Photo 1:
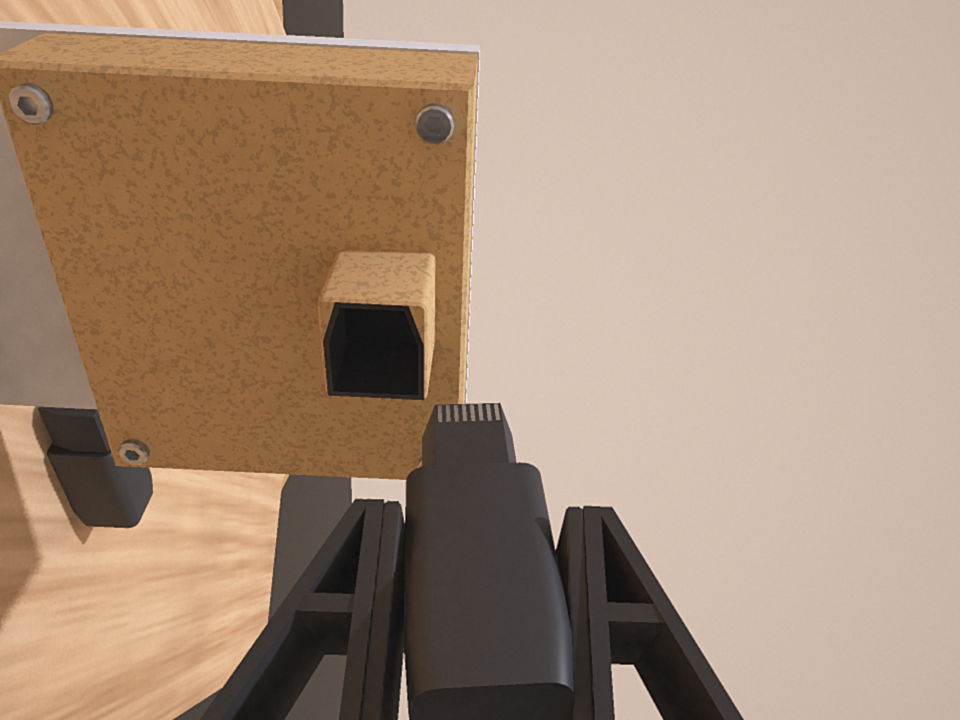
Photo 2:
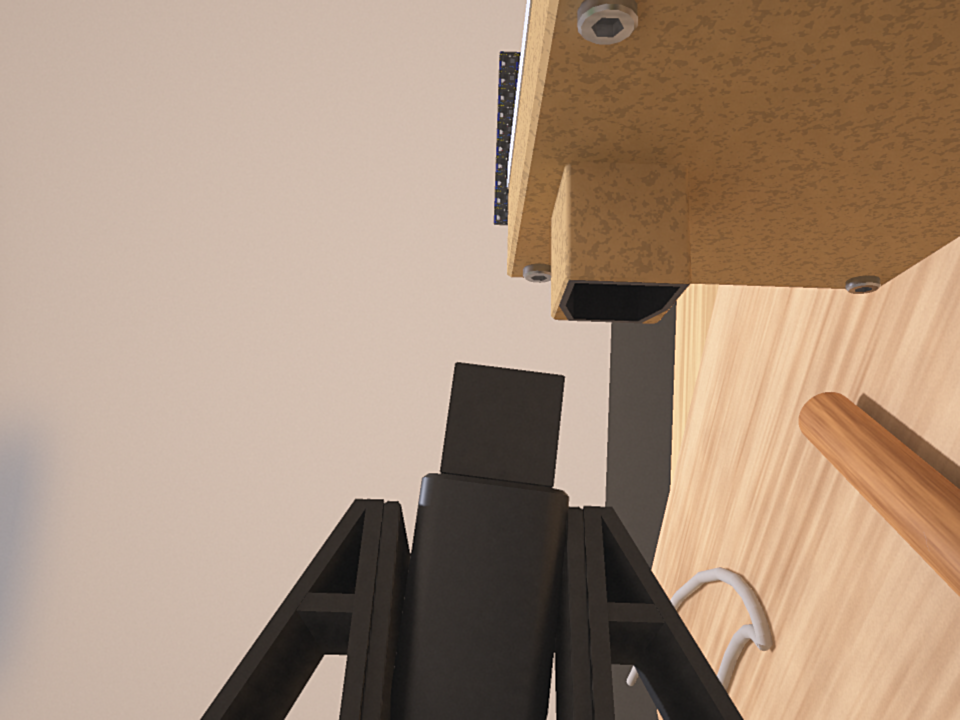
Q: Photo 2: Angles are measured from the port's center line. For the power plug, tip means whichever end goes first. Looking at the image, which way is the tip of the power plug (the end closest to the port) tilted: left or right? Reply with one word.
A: right
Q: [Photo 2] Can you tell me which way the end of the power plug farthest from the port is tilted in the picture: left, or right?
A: Left
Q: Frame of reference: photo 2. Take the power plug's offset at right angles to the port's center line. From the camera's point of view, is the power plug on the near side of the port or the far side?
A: The near side.
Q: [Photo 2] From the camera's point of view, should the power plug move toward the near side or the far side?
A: Toward the far side.
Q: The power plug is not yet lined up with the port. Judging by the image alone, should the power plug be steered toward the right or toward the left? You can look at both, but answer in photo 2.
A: Toward the right
